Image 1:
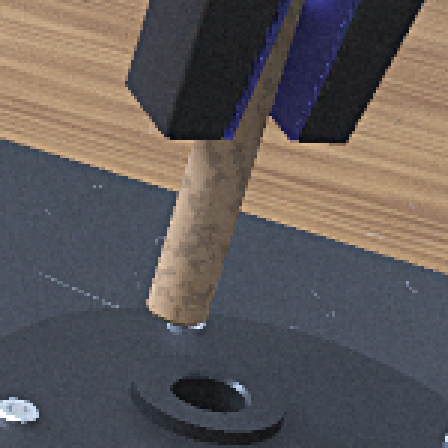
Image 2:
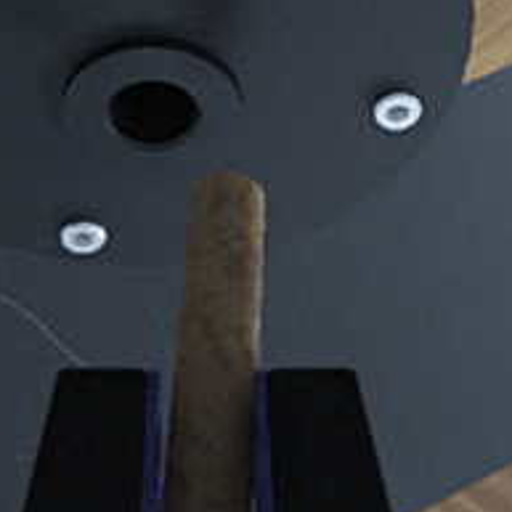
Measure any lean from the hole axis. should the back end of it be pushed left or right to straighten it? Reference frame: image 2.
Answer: right

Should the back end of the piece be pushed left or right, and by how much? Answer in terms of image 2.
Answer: Right, 4.9°

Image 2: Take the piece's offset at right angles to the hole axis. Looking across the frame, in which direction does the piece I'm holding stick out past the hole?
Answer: To the right.
